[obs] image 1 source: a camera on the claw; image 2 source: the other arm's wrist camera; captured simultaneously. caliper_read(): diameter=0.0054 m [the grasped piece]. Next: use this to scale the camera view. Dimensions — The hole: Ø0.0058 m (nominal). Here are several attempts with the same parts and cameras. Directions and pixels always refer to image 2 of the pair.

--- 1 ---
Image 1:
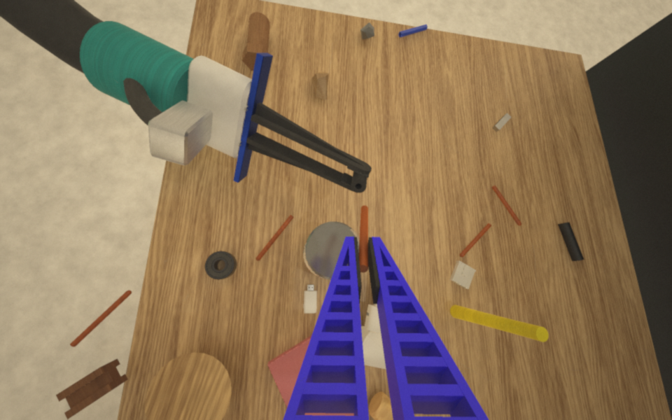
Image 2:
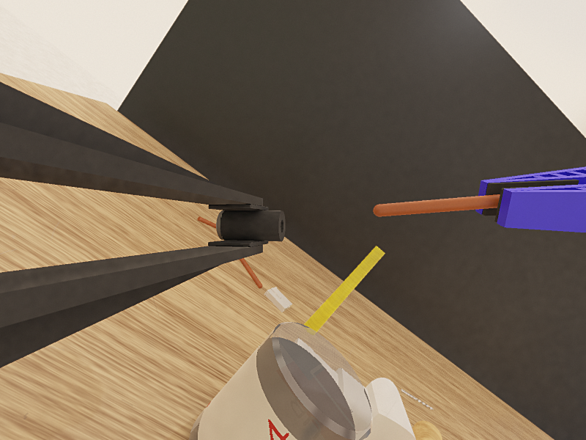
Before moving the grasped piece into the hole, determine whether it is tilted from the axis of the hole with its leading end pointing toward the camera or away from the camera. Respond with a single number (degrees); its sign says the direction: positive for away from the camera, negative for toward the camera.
0
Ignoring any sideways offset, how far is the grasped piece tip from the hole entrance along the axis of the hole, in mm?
39.6 mm

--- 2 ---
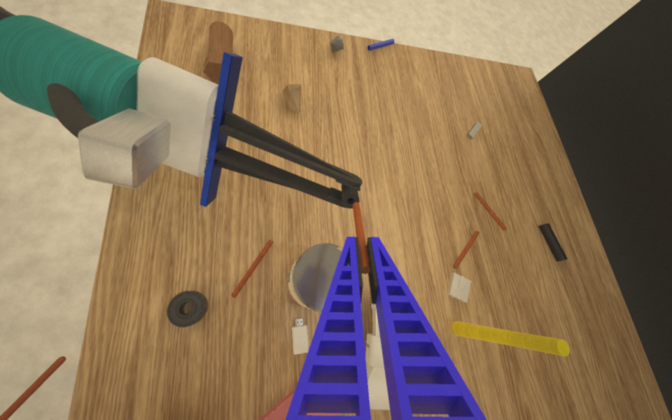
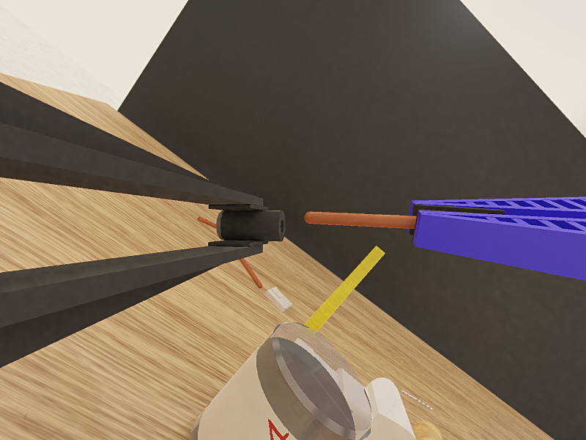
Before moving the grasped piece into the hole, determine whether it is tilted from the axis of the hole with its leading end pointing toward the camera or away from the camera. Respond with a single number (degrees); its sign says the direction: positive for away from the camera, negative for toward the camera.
-1
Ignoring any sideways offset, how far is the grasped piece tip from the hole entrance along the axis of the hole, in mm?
9.7 mm

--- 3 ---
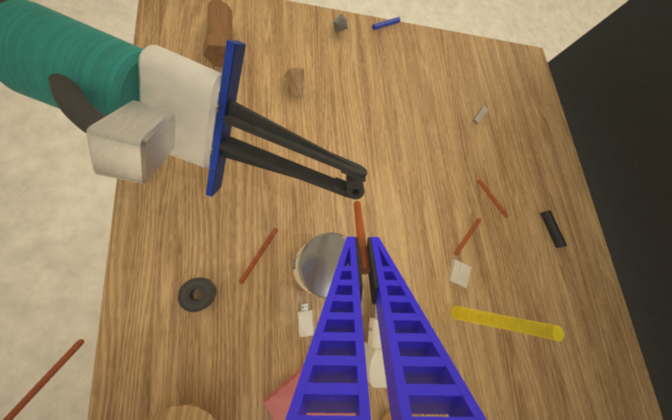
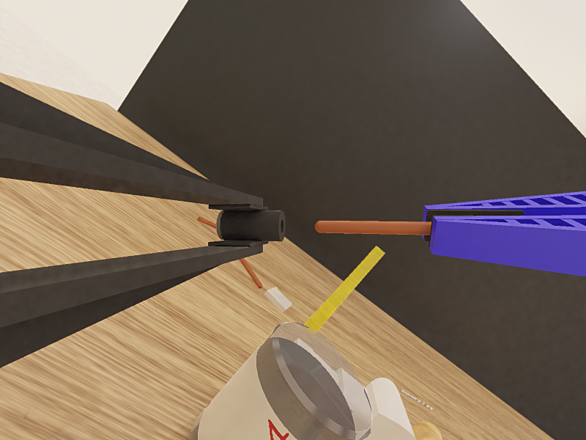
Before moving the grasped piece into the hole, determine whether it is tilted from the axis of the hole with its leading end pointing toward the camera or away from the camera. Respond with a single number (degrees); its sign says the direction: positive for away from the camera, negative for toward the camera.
0
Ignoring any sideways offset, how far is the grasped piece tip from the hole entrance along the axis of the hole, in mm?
14.7 mm

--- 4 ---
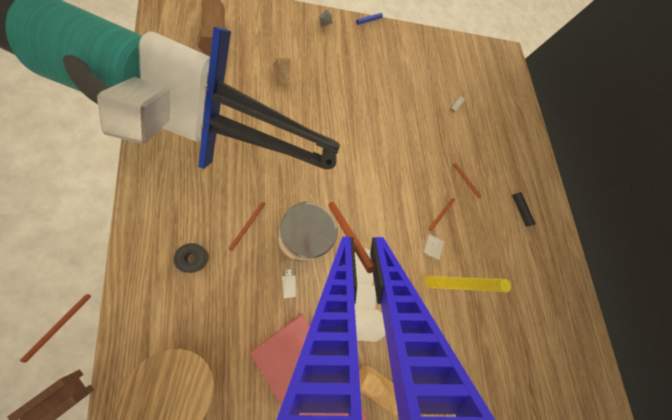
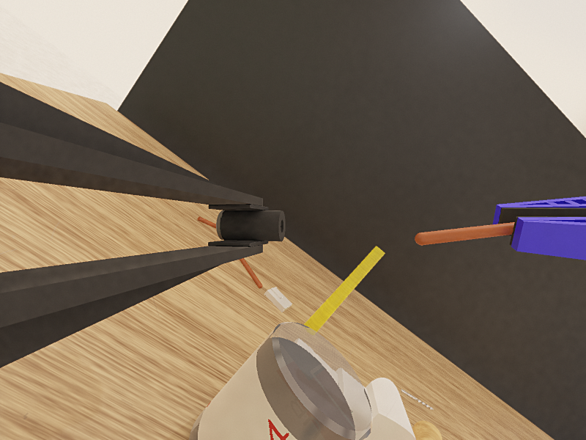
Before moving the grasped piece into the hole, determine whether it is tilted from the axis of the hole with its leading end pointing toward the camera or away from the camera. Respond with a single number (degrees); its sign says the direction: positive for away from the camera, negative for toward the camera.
-19
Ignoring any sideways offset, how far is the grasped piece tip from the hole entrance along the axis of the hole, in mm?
57.4 mm

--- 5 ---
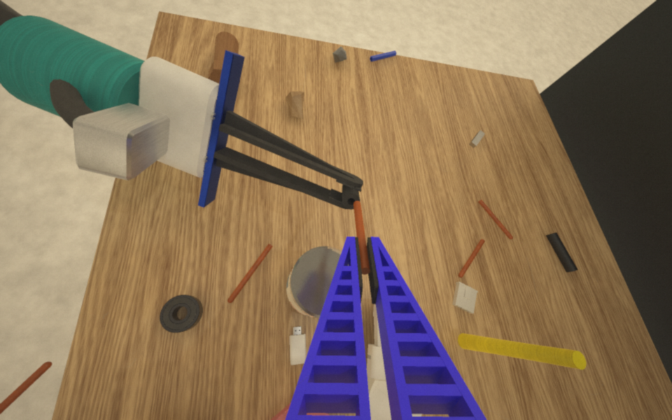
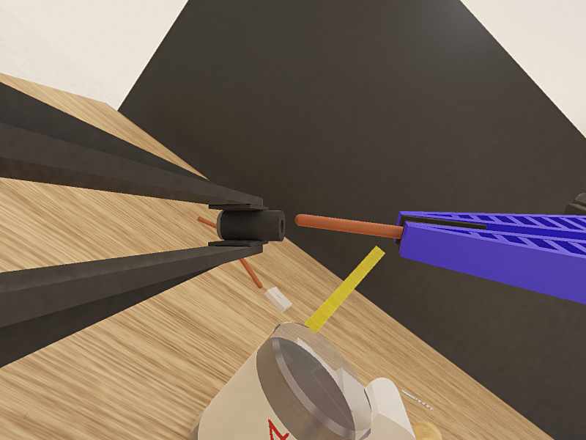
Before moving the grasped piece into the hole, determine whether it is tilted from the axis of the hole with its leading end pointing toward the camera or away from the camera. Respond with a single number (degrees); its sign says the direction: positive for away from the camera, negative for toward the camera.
-3
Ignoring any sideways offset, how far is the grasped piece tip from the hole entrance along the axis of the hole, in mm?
5.3 mm

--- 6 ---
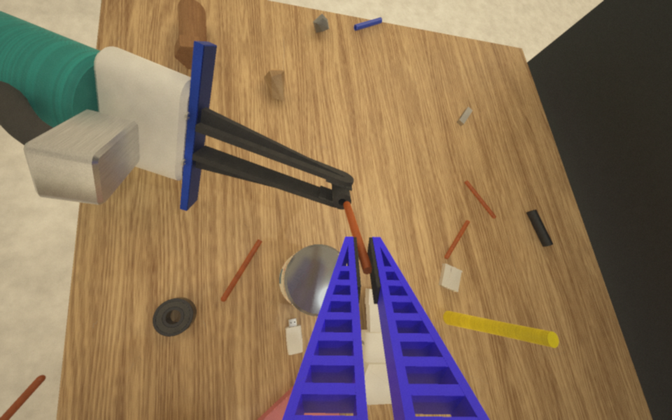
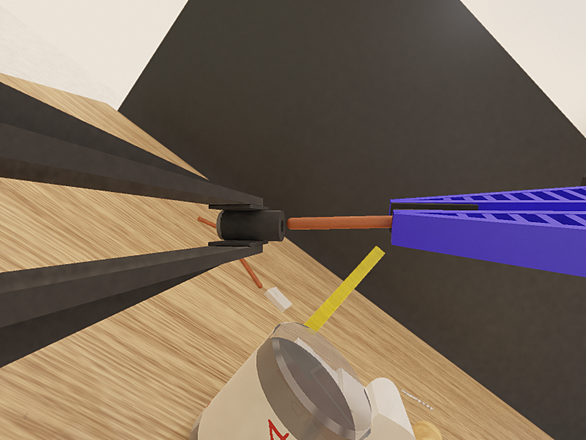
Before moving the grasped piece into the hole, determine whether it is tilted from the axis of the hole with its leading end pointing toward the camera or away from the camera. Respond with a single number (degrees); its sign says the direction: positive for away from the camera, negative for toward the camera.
-5
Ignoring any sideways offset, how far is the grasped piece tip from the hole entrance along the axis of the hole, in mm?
1.4 mm
